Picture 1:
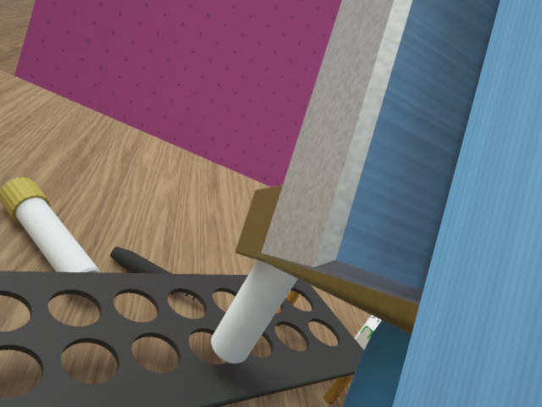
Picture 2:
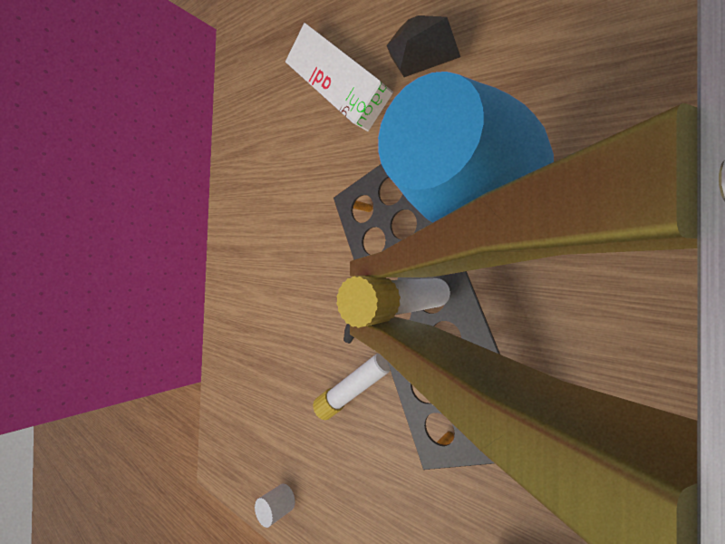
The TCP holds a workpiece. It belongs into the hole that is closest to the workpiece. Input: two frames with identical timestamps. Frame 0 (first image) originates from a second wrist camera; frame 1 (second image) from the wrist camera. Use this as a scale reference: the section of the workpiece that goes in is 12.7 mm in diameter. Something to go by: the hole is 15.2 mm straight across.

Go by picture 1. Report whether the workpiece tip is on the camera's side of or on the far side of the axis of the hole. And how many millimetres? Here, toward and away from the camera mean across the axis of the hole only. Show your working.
Picture 1: tip at (228, 348), hole at (210, 345)
Picture 2: tip at (437, 292), hole at (430, 297)
Let g be the gap along the axis, d the offset away from picture 1's camera, and s the offset to the right in picture 1
s ≈ 5.5 mm
In picture 1 it looks 2.0 mm out along the axis: 0.77 g + 0.64 d - 0.02 s = 2.0
In picture 2 it looks -1.9 mm across the axis (down is positive): -0.61 d - 0.79 s = -1.9
Solving: g = 6.1 mm, d = -4.0 mm
Final answer: camera's side, 4.0 mm
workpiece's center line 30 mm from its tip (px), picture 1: (272, 276)
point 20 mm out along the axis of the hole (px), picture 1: (236, 300)
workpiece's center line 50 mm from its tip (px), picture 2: (375, 299)
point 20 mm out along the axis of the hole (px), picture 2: (410, 300)
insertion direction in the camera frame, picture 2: [0.59, 0.00, 0.81]
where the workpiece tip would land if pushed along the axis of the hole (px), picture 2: (442, 291)
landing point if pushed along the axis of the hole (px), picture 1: (220, 361)
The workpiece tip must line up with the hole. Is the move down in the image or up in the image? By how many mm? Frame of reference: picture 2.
down, 2.0 mm
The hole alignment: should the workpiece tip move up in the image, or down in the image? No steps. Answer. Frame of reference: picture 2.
down
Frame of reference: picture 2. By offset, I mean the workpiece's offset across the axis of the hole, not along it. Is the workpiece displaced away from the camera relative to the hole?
No
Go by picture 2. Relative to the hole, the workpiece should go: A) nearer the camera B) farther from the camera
B
